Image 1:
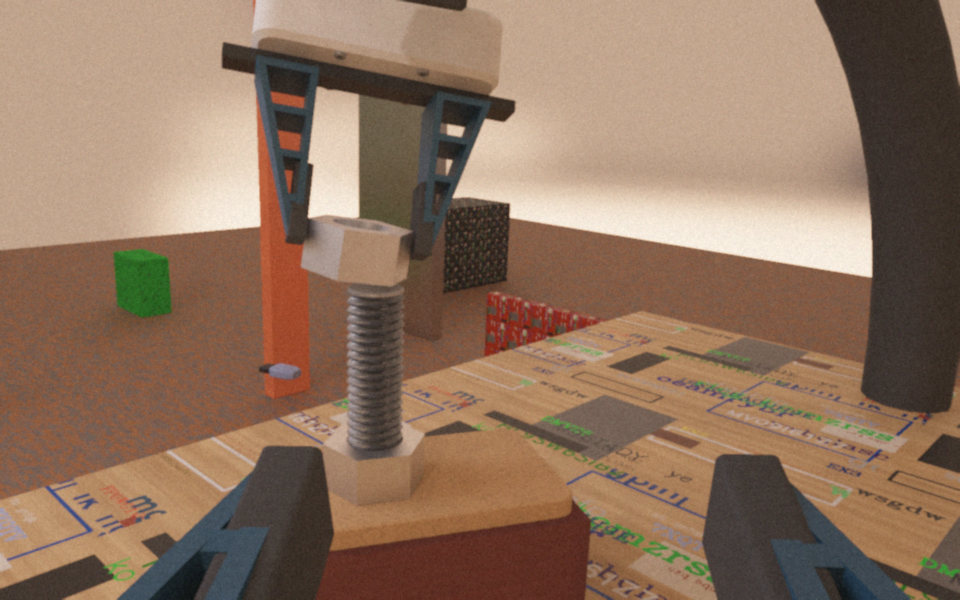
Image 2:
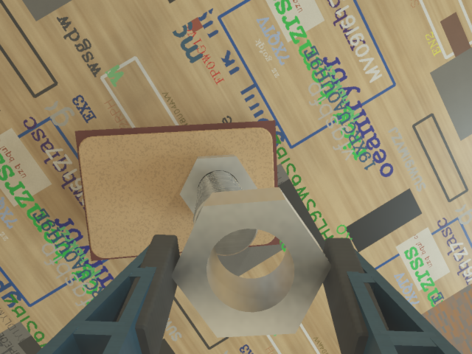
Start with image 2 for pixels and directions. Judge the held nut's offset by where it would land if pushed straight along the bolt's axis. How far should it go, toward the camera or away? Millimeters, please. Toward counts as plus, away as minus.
+7.9 mm
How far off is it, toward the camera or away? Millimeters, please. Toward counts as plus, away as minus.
-7.9 mm
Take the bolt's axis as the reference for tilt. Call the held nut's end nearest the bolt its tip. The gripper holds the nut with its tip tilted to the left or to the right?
The tip is tilted to the right.
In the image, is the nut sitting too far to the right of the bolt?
Yes
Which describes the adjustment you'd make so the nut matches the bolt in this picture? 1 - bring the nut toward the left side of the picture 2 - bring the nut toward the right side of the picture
1
